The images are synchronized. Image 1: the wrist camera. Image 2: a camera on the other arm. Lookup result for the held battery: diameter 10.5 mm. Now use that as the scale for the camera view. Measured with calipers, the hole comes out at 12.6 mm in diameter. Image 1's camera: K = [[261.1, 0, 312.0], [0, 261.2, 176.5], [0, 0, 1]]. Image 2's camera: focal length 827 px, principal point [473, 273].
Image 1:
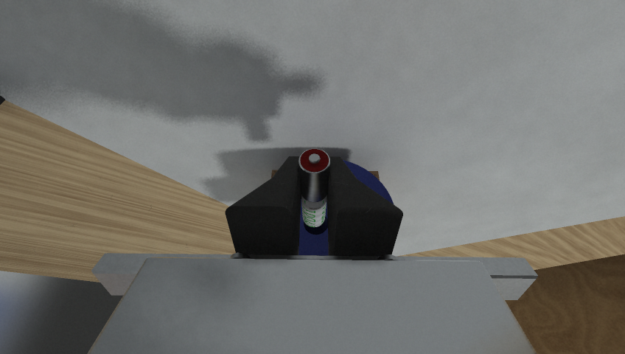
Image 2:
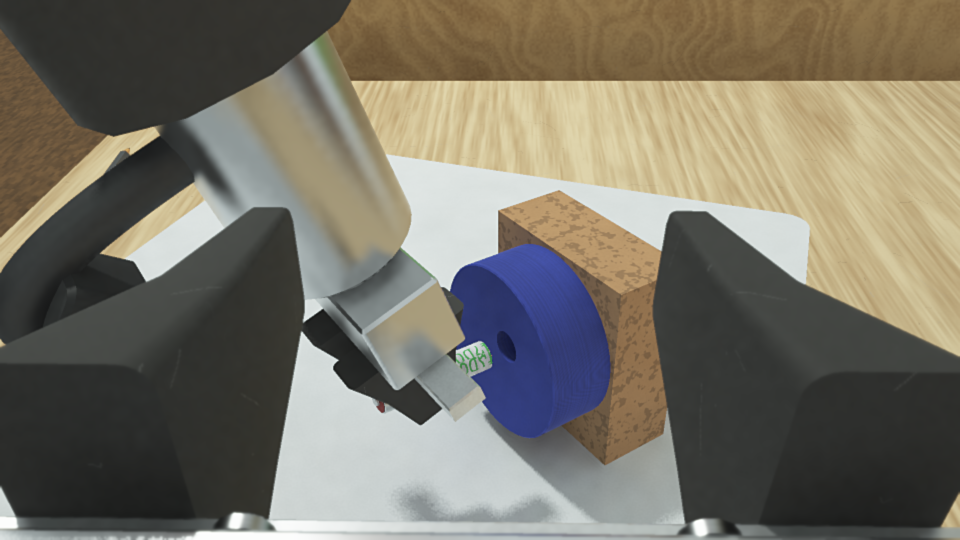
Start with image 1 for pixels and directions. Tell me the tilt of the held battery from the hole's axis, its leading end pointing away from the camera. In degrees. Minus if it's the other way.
0
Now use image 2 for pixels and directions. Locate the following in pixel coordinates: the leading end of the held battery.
[485, 354]
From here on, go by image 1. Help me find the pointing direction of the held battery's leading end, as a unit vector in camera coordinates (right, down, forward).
[0.00, 0.56, 0.83]
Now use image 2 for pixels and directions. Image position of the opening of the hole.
[506, 346]
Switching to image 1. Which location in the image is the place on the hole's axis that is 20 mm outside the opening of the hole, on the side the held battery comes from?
[316, 204]
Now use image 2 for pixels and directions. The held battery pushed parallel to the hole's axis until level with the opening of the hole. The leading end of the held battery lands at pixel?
[508, 344]
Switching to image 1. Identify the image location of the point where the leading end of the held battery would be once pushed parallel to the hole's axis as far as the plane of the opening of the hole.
[313, 225]
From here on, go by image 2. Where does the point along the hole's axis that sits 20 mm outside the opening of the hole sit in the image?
[460, 366]
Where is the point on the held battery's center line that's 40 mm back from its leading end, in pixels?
[387, 395]
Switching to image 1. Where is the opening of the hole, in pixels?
[315, 222]
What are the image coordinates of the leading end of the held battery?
[313, 217]
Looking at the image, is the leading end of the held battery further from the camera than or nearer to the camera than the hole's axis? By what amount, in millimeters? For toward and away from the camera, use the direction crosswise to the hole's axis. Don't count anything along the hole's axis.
nearer, 2 mm
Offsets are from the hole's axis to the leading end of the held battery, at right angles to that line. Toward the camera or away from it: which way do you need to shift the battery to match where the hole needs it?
Away
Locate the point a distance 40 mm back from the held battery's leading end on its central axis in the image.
[314, 167]
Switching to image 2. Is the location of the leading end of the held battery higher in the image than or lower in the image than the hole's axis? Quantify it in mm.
0 mm
